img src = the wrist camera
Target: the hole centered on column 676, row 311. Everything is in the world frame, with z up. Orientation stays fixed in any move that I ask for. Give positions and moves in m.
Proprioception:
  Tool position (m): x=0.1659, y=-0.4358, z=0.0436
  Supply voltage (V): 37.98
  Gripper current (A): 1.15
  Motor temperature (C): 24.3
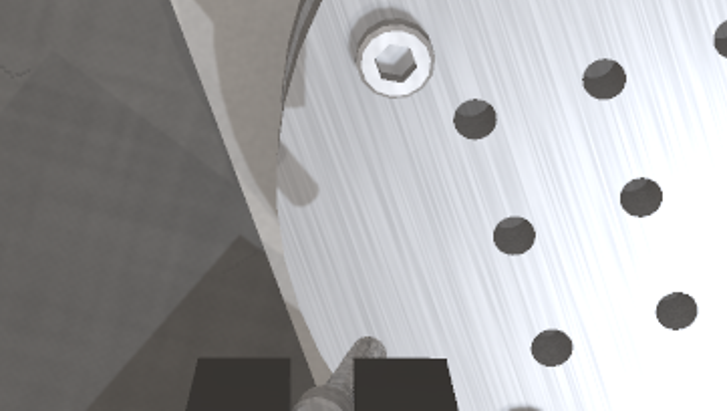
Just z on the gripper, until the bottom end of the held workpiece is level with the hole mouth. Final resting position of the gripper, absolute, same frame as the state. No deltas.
x=0.1659, y=-0.4358, z=0.0309
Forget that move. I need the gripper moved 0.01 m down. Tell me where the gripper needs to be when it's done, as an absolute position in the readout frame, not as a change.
x=0.1659, y=-0.4358, z=0.0336
